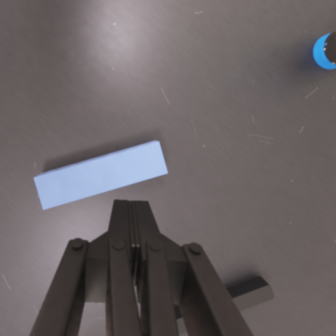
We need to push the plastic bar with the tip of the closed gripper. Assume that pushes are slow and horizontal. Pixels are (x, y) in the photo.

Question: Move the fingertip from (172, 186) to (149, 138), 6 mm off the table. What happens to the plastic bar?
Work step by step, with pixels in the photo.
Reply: In the photo, it goes mostly up.
The center of mass is at (102, 173).
The push's line passes right of the center of mass.
Pushing up, right of the center of mass, turns it counterclockwise.
Answer: It slides, and turns counterclockwise by about 30° (seen from above).
